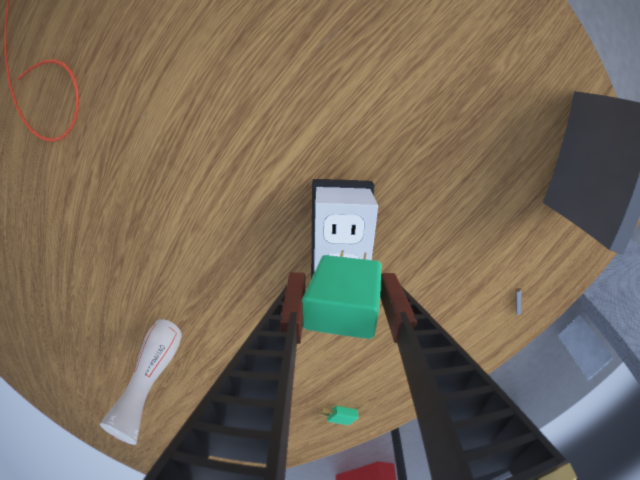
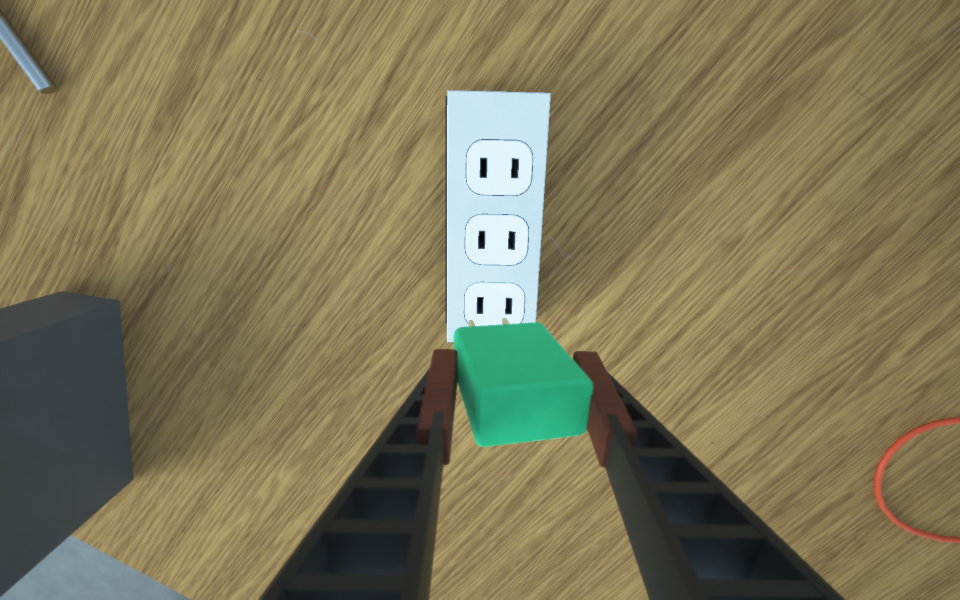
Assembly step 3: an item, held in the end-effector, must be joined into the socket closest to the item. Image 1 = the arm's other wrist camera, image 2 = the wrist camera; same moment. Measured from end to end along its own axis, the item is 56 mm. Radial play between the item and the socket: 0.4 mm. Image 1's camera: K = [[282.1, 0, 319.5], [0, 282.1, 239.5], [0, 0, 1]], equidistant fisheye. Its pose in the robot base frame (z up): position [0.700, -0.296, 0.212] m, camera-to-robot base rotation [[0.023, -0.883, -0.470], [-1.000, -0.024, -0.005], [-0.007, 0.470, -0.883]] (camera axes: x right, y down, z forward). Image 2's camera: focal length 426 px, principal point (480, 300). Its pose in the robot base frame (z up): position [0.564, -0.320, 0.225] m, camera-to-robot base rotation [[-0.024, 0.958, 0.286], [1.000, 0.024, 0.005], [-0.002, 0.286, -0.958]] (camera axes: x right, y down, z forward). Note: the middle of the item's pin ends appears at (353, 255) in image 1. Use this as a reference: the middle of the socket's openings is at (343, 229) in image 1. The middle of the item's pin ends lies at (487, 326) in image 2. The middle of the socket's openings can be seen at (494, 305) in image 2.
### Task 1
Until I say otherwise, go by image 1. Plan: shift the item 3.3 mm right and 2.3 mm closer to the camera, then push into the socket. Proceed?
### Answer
No. That move goes the wrong way. Swing the item's rear end 11° right and 6° farther from the camera, pivoting on its leading end. Shift the item 3.3 mm left and 2.3 mm closer to the camera. Then guide it straight in.
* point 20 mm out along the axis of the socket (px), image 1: (346, 244)
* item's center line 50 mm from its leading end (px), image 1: (340, 310)
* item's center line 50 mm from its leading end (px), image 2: (527, 400)
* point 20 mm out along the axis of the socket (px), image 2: (495, 320)
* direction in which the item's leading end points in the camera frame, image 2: [-0.20, -0.34, 0.92]
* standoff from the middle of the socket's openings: 30.7 mm
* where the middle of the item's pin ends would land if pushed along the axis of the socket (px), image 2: (486, 302)
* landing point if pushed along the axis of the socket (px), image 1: (349, 231)
